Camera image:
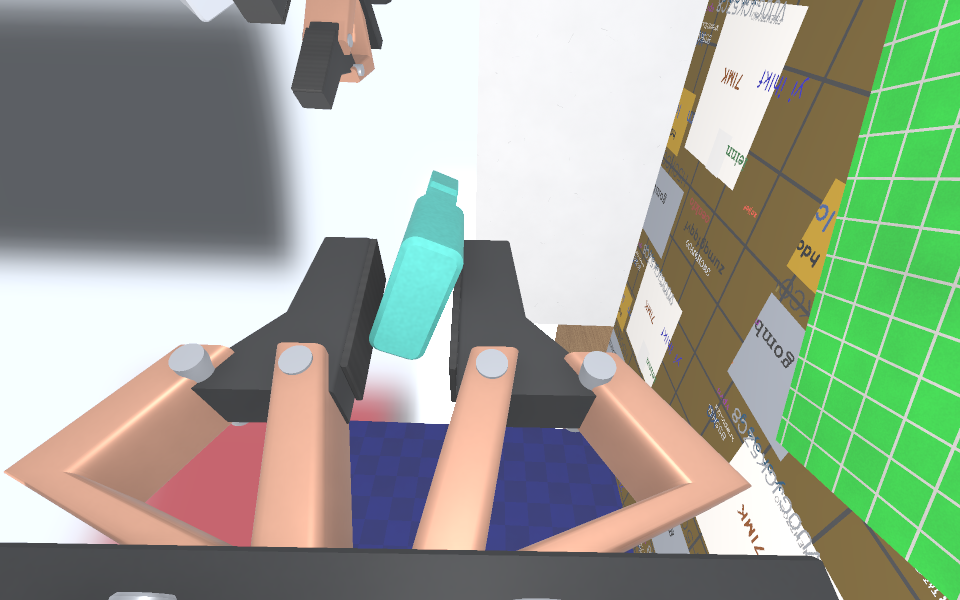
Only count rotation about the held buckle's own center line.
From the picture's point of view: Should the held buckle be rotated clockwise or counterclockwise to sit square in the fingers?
Counterclockwise
